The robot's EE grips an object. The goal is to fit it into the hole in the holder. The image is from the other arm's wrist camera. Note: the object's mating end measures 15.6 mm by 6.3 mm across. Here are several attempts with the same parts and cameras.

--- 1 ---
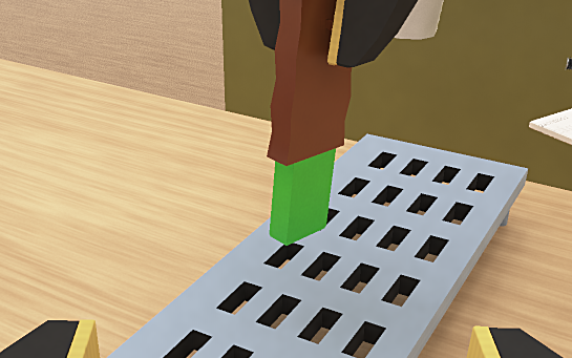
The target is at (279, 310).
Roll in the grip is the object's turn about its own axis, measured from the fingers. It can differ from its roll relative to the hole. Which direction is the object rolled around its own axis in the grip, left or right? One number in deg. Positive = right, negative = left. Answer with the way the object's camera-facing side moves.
-15
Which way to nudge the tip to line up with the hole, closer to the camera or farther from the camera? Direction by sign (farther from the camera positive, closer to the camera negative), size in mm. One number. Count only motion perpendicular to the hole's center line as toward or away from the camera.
+0.7
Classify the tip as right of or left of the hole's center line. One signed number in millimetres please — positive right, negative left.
+4.8

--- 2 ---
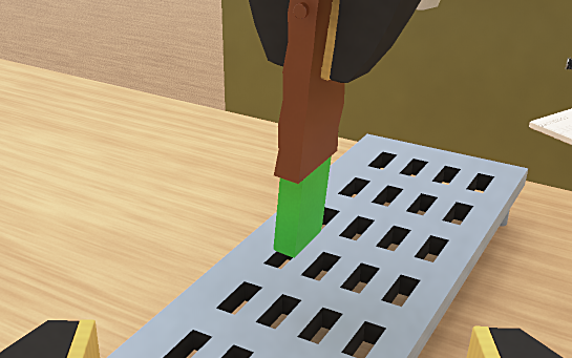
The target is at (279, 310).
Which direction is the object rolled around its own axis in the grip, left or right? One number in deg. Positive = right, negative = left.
0
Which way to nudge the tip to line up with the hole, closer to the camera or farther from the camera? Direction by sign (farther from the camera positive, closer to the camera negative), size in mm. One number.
+2.1
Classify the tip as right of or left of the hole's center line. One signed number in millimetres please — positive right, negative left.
+4.8

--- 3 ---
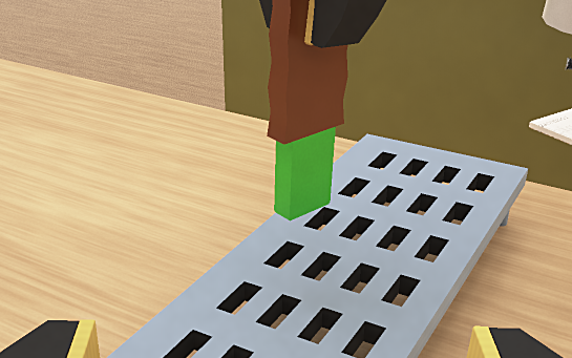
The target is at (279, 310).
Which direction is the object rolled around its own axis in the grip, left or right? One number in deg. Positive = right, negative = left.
0
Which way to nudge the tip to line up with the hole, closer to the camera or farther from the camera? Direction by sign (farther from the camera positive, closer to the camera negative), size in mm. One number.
-10.8
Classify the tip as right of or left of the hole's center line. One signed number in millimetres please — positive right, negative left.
+6.1

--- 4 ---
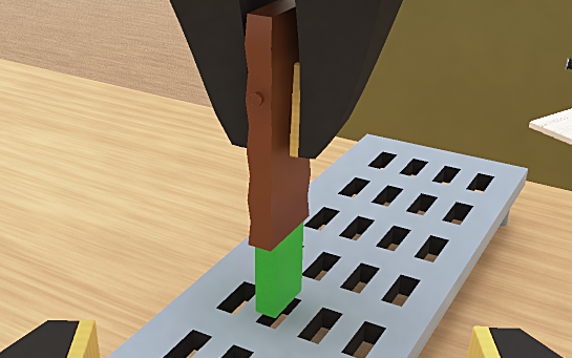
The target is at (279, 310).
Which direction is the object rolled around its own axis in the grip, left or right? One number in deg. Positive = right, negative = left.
-9
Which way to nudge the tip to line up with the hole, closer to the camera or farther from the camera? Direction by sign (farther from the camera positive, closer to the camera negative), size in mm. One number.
0.0
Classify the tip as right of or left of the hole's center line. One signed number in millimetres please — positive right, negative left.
0.0

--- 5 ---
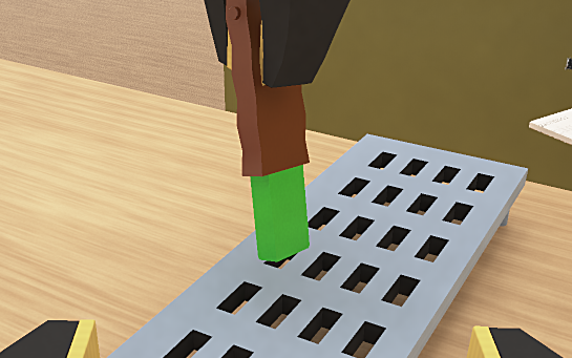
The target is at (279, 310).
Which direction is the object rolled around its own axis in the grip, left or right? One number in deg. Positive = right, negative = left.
+22
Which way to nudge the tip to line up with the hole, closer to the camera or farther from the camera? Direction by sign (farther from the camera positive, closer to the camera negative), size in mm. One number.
-2.3
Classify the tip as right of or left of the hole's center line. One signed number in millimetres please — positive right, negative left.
+1.4

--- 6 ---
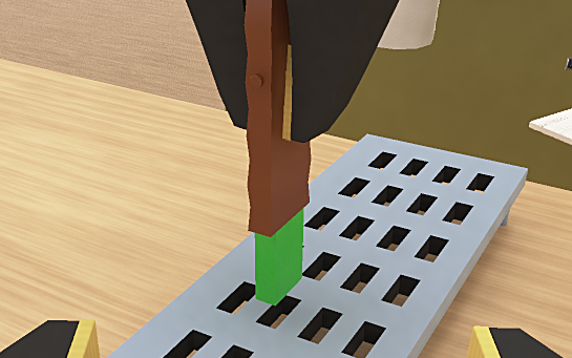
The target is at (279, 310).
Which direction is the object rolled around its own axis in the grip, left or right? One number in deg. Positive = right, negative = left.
0
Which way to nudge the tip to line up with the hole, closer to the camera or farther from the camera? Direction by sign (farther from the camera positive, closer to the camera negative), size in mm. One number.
0.0
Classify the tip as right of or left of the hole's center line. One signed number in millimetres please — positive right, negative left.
0.0

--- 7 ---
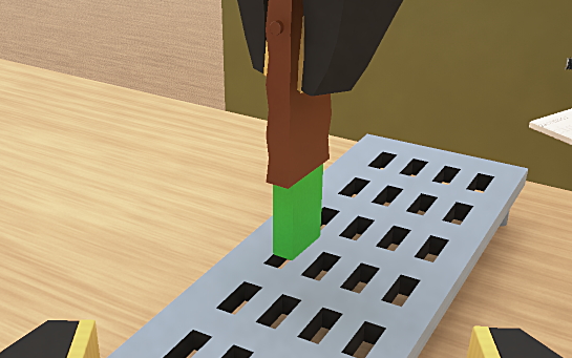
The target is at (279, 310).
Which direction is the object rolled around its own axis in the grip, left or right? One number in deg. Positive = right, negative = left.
+21
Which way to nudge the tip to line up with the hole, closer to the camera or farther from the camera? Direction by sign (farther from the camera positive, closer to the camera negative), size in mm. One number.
-7.7
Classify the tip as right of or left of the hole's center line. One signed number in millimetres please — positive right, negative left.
+4.8

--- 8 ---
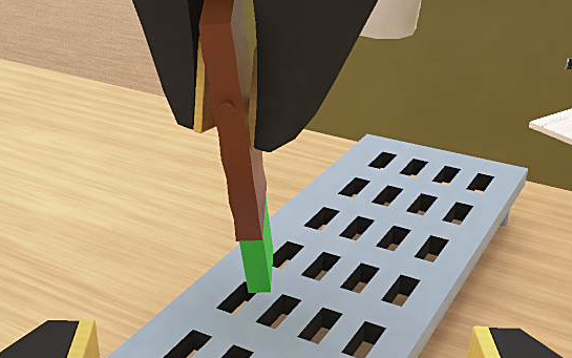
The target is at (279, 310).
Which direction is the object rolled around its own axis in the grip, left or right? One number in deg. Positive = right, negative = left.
+27
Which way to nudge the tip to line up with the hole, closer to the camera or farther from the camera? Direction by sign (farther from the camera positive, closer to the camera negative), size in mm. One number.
-2.7
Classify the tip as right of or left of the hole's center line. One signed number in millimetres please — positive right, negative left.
-5.0
